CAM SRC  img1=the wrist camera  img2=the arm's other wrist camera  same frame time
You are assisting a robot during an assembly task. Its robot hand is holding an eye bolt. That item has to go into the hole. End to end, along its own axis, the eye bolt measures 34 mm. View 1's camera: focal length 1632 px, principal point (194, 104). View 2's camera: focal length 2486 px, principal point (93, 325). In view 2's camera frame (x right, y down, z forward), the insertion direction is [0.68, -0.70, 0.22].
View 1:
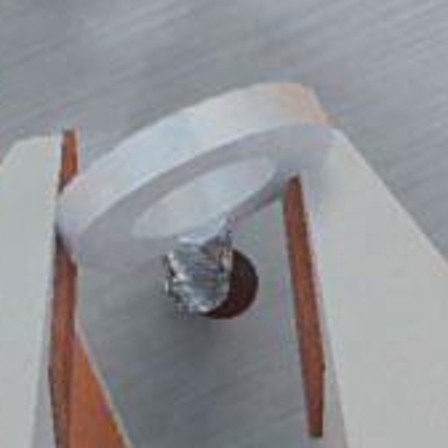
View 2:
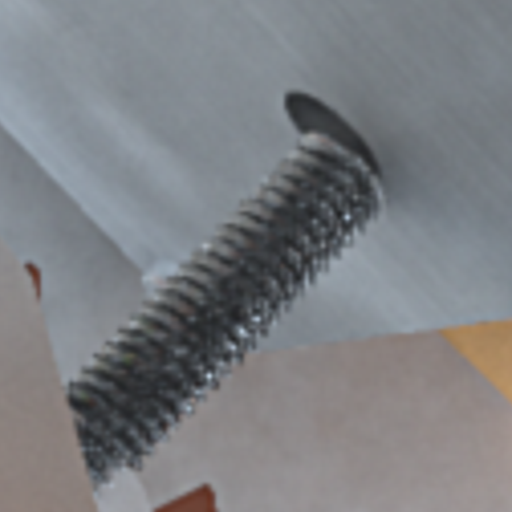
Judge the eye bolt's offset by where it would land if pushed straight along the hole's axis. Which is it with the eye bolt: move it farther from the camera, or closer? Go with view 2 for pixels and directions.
Move it closer to the camera, 1.1 mm.

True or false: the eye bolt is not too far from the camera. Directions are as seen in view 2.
False
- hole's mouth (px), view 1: (221, 283)
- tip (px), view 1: (197, 281)
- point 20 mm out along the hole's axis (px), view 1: (225, 204)
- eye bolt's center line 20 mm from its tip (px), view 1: (195, 203)
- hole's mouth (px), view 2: (332, 138)
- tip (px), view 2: (347, 169)
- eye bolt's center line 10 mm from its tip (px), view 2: (195, 329)
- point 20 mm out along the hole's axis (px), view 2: (15, 464)
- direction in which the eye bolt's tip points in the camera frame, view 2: [0.68, -0.70, 0.21]
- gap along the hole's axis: 0.0002 m
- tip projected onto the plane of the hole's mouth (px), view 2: (350, 167)
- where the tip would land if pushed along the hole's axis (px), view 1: (197, 281)
